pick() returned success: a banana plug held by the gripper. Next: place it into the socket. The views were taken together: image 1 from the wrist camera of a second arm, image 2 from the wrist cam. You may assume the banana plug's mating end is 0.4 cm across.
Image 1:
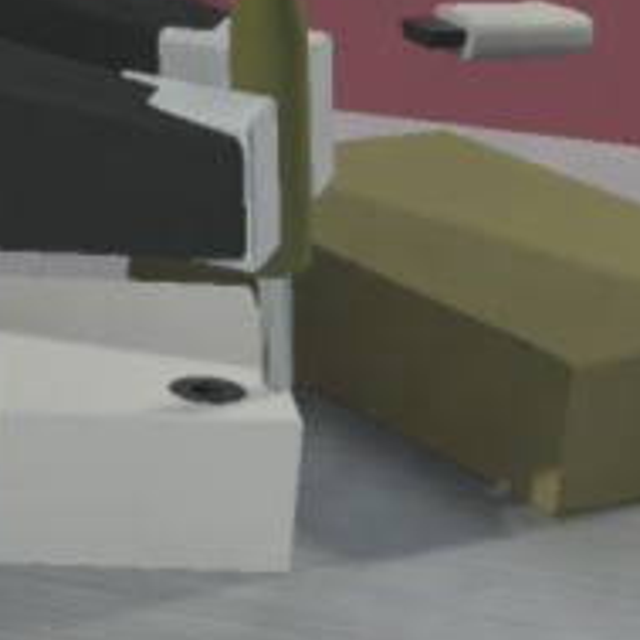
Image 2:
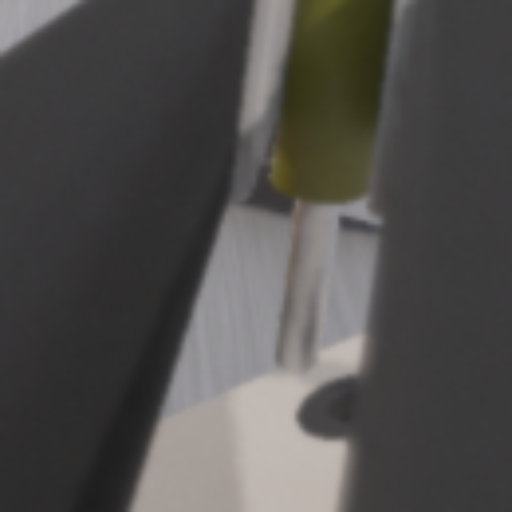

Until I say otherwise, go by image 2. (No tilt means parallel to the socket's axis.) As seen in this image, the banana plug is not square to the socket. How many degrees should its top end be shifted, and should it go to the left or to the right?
16 degrees, to the left

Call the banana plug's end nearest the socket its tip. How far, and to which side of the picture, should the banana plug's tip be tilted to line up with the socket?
16° to the right

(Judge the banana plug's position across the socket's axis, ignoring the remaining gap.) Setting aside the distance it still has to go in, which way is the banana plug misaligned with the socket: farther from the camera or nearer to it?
Farther

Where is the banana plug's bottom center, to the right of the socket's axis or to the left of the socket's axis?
Left

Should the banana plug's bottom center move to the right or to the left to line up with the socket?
Right

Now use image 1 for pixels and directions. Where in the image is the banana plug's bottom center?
(277, 384)

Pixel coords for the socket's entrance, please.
(208, 390)

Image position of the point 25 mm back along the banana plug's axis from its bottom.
(272, 207)

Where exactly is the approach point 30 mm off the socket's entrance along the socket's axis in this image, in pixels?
(228, 150)

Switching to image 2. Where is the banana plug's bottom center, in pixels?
(295, 364)

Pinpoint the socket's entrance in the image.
(352, 406)

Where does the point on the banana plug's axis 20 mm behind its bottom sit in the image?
(324, 159)

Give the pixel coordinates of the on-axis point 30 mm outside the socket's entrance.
(298, 80)

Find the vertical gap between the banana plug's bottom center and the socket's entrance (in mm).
0.5 mm

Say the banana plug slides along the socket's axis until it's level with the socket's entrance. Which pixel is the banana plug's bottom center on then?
(296, 369)

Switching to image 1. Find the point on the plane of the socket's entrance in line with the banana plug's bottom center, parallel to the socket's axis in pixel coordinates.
(277, 388)
